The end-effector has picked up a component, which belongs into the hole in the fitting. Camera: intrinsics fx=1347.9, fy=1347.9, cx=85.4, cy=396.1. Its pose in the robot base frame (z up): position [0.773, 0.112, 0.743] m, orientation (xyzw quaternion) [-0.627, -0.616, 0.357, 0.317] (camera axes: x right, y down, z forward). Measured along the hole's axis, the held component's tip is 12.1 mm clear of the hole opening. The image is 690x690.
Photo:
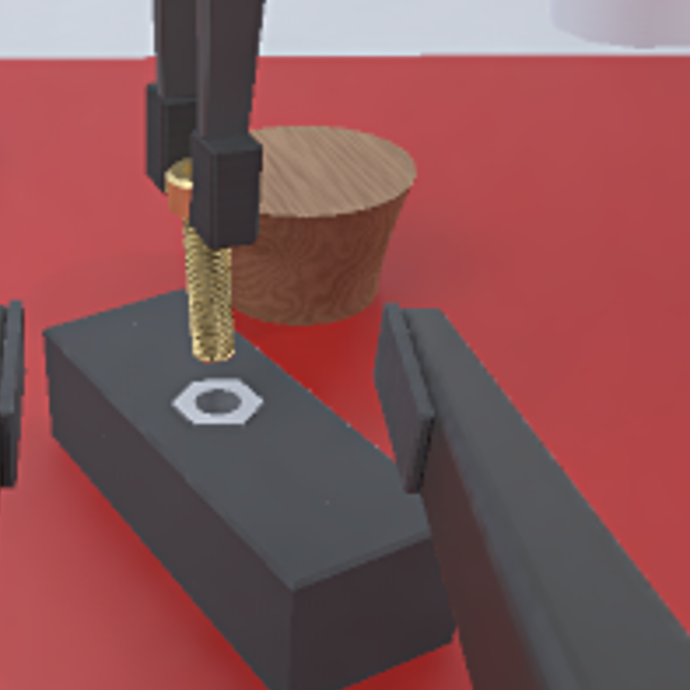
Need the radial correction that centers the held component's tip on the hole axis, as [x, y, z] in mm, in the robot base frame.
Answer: [-1.4, 0.8, 0.0]

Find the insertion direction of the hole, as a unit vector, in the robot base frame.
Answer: [0.00, 0.00, -1.00]

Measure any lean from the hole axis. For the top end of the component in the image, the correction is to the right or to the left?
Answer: right

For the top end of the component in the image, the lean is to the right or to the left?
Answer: left

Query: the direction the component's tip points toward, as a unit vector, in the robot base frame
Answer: [0.00, 0.05, -1.00]

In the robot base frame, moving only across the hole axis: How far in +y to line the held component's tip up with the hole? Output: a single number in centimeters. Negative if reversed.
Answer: 0.1

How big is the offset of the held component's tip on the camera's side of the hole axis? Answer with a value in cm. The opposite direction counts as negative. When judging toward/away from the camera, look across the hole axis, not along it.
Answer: 0.1
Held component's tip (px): (213, 352)
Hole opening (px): (217, 401)
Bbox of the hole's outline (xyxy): [194, 389, 241, 414]
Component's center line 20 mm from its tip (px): (207, 258)
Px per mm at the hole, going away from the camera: 2.8
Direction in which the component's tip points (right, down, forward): [0.11, 0.83, 0.55]
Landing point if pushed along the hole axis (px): (214, 406)
